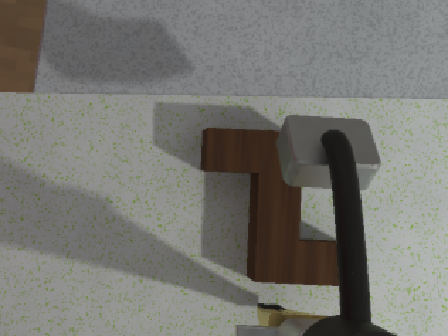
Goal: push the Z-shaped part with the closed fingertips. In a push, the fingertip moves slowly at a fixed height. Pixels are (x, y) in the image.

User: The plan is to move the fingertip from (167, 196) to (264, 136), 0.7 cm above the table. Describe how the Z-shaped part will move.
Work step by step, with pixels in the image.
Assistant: In the image, it goes mostly right.
The center of mass is at (274, 206).
The push's line passes above the center of mass.
Pushing right, above the center of mass, turns it clockwise.
Answer: It slides, and turns clockwise by about 35° (seen from above).
